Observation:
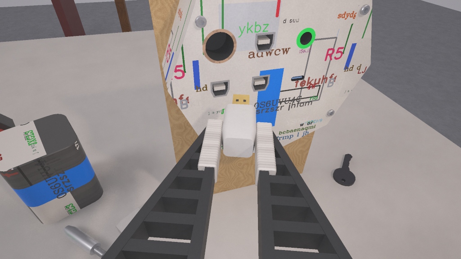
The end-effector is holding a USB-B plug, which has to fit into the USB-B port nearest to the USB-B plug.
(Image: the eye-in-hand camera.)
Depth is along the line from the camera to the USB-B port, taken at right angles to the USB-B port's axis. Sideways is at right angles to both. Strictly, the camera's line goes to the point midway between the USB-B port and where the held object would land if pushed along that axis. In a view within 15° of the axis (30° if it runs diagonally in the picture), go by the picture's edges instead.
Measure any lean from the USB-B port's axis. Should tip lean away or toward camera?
toward
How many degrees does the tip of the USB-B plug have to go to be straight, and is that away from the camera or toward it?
9°, toward the camera
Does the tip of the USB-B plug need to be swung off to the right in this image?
No.
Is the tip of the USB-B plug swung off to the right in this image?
Yes.
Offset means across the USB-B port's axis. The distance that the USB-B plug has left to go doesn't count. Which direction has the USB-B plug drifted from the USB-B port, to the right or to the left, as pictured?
It has drifted to the right.
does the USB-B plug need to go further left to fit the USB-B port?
yes
